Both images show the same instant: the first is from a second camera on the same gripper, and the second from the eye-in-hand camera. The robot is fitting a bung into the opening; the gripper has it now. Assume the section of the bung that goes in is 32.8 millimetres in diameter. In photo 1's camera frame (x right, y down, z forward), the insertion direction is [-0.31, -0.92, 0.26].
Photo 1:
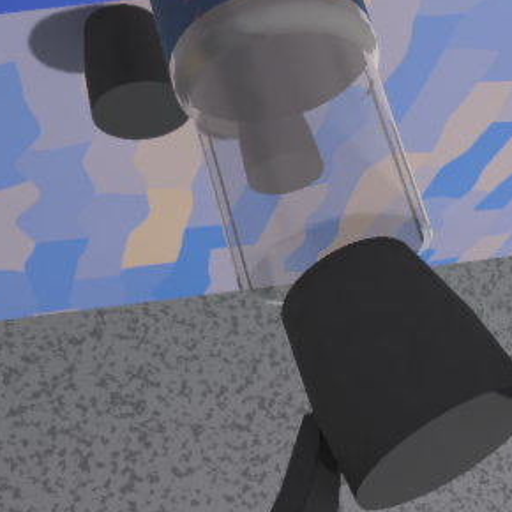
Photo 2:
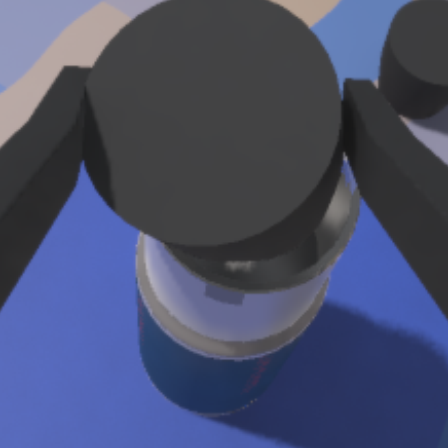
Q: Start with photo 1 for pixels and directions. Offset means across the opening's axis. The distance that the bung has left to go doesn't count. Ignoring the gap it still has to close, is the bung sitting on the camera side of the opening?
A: Yes
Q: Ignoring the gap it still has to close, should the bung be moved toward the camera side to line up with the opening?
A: No
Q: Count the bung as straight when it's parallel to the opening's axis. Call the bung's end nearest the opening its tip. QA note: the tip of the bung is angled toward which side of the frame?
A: Left
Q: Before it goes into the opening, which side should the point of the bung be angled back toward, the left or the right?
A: It should be angled back toward the right.
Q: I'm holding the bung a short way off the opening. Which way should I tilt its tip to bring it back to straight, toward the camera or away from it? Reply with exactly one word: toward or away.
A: toward
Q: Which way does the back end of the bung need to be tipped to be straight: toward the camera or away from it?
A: The back end needs to be tipped away from the camera.
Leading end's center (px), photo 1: (348, 288)
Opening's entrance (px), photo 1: (337, 263)
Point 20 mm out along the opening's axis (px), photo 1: (368, 362)
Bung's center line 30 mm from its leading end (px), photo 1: (431, 420)
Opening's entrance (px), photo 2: (253, 185)
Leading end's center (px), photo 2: (252, 179)
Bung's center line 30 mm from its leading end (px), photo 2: (216, 125)
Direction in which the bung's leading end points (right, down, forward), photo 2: [0.18, 0.33, 0.93]
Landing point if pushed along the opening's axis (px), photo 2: (248, 192)
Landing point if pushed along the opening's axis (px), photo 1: (339, 259)
